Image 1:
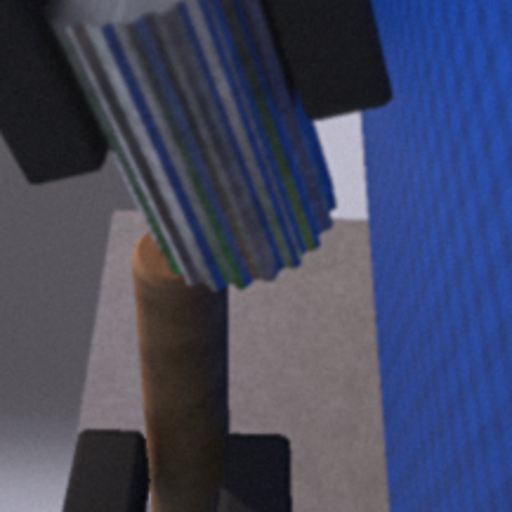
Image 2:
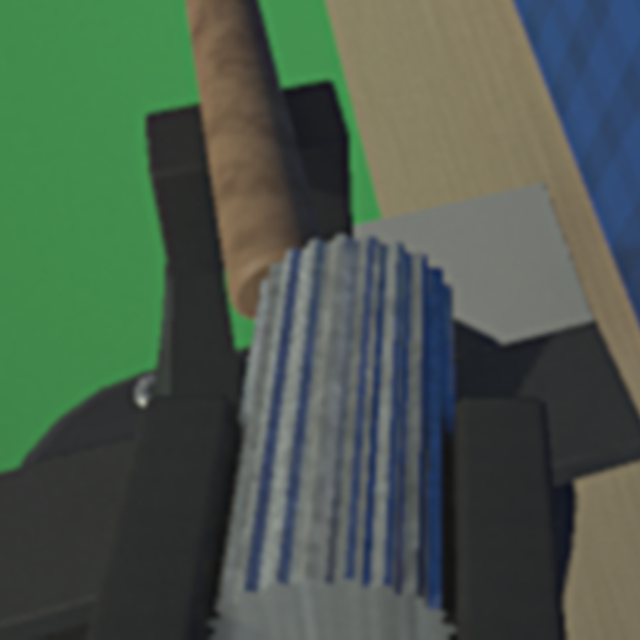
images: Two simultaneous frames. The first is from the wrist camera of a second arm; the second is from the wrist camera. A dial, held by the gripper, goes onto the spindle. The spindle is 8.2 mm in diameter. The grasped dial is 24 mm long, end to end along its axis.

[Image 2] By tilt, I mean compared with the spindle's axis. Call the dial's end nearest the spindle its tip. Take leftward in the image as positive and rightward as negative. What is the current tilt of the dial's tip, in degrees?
-17°

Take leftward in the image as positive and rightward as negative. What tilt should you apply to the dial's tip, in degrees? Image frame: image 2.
17°

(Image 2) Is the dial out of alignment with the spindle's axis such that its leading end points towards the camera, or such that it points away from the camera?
towards

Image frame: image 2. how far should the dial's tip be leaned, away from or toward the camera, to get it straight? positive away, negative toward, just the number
+3°

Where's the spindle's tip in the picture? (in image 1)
[179, 248]

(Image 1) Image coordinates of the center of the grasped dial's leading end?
[247, 216]

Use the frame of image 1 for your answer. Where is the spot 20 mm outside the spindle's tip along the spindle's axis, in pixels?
[170, 35]

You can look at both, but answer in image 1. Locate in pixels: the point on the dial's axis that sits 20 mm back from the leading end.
[167, 14]

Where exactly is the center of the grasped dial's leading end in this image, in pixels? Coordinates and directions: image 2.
[357, 298]

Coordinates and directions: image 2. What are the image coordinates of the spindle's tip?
[281, 292]

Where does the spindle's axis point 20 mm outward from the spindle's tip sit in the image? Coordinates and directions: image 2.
[330, 530]

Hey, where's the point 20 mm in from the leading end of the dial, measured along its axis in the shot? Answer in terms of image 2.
[337, 569]

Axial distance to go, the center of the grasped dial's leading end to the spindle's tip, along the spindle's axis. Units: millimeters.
2.9 mm

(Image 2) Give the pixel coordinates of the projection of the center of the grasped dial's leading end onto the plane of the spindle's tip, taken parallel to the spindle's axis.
[349, 270]

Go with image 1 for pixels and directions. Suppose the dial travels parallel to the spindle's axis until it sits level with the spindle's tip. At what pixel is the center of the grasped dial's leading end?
[246, 244]

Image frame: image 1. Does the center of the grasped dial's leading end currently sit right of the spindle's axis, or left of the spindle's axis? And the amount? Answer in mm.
right, 5.7 mm

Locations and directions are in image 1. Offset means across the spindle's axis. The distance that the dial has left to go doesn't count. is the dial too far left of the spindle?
no
